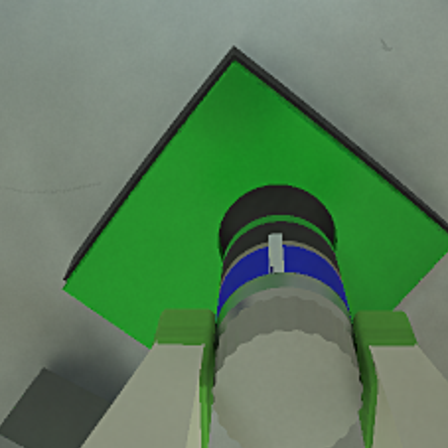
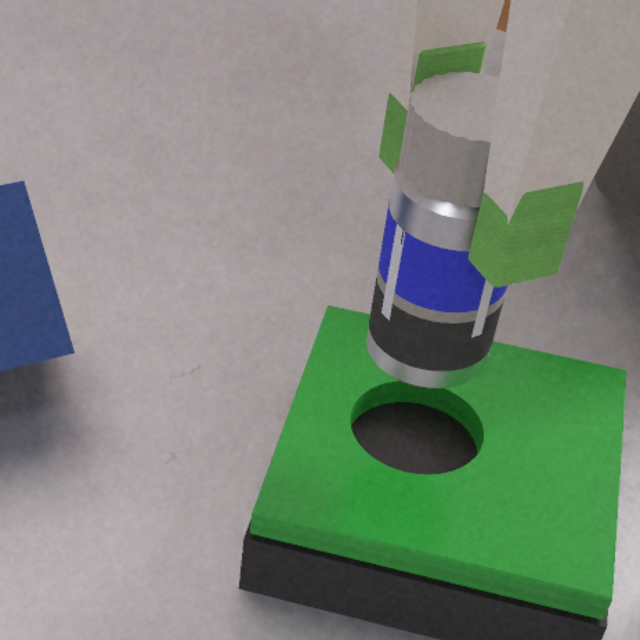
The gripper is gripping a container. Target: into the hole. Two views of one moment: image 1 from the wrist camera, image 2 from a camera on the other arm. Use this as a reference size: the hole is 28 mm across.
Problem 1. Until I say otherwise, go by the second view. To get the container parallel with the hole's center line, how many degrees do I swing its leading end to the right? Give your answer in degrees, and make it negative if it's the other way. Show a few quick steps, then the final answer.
Leading end at (425, 354)
50 mm back along its center line: (475, 124)
If it were straight, that would be at (476, 124)
The difference has a component of 1.2 px to the left
At about 6.11 px/mm, that's 1.2 / 6.11 = 0.2 mm
Its back end leans asin(0.2 / 50) = 0° that way
So: 0

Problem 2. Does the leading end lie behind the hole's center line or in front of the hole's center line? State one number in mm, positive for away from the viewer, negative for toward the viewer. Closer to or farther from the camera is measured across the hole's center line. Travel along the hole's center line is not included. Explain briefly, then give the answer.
The second view: leading end at (425, 354), hole at (417, 425)
The first view: leading end at (279, 265), hole at (277, 241)
Let g be the gap along the axis, d the offset away from the second view's camera, and s the offset to the right in the second view
s ≈ -1.5 mm
In the second view it looks 13.9 mm out along the axis: 0.73 g + 0.68 d = 13.9
In the first view it looks 0.2 mm across the axis (right is positive): 0.76 d - 0.65 s = 0.2
Solving: g = 20.0 mm, d = -1.0 mm
So: -1.0

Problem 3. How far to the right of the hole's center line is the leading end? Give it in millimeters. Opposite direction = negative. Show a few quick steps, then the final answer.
Leading end at (425, 354), hole at (417, 425)
Gap along the axis ≈ 19.9 mm
Pushed straight in, it lands at (409, 427)
Its miss has a component of 7.2 px to the left
Scale that way ≈ 4.85 px/mm
Offset = 7.2 / 4.85 = 1.5 mm
So: -1.5

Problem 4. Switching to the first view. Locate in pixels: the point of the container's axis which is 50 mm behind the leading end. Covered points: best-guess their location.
(287, 386)

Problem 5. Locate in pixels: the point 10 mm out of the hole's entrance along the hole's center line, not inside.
(278, 256)

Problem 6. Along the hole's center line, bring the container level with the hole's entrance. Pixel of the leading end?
(278, 234)

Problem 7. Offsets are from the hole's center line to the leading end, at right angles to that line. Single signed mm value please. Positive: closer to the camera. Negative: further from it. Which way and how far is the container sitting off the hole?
1.8
